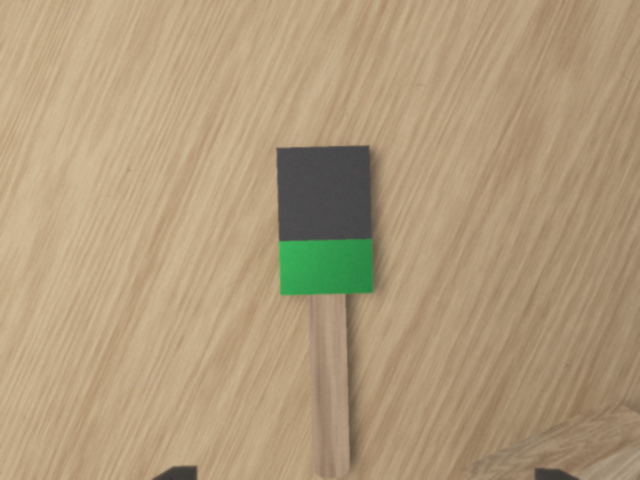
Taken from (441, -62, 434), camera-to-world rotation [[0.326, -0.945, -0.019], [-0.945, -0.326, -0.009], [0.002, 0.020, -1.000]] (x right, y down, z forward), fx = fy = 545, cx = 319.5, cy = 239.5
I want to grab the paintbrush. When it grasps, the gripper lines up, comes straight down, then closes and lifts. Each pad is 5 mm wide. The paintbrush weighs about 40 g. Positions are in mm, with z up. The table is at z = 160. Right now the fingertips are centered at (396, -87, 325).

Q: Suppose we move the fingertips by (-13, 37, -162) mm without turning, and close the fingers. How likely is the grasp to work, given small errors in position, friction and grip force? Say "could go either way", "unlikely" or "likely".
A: unlikely
